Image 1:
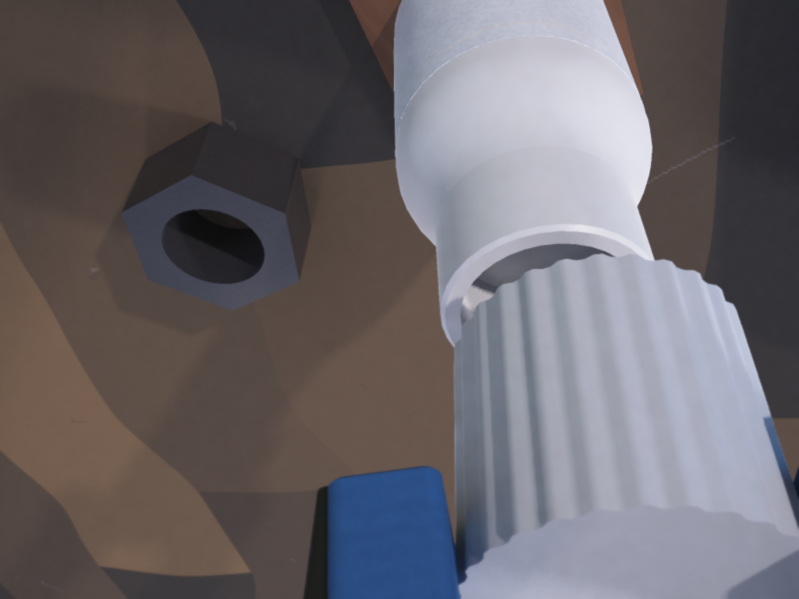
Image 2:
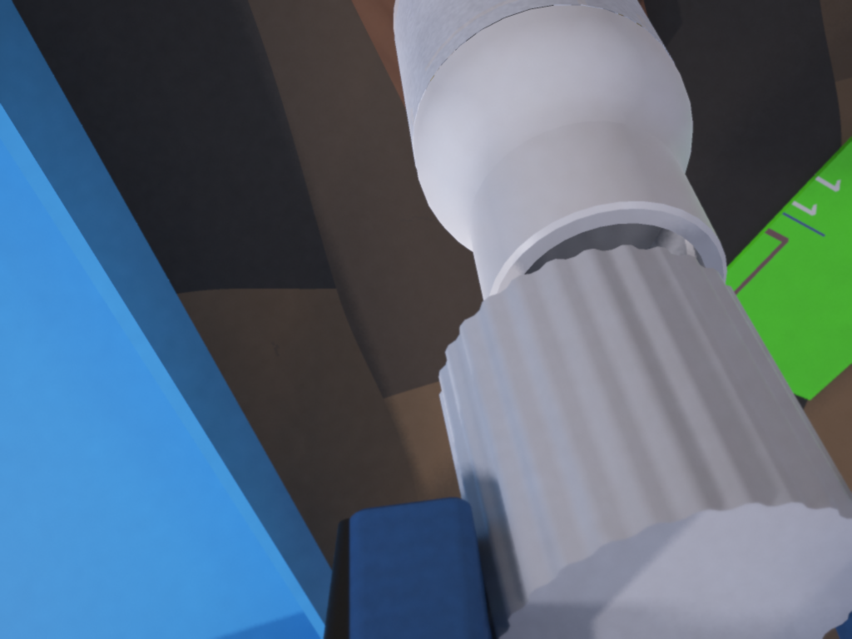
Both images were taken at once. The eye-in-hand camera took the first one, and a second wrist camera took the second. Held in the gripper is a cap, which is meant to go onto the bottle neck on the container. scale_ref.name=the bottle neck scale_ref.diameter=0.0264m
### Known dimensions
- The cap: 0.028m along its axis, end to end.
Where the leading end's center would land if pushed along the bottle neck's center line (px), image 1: [582, 305]
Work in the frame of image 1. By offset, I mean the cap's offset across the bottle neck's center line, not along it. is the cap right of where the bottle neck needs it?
yes
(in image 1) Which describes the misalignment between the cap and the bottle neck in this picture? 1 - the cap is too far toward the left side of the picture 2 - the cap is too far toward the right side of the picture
2
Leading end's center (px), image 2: [591, 365]
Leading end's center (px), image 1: [594, 358]
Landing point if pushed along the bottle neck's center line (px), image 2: [573, 310]
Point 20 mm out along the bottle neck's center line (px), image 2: [660, 448]
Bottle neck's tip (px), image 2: [608, 301]
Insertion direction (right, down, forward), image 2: [-0.11, -0.69, 0.71]
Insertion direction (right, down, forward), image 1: [-0.02, -0.70, 0.71]
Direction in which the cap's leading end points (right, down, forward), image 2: [-0.16, -0.68, 0.71]
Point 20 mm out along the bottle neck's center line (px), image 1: [577, 450]
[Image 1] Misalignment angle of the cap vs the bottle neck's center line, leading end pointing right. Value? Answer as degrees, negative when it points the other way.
3
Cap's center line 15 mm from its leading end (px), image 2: [636, 484]
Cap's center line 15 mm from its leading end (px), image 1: [613, 472]
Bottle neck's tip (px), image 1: [550, 311]
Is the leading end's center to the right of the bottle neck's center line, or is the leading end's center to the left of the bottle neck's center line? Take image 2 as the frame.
Left
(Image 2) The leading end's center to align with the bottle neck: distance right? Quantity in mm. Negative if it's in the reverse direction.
4
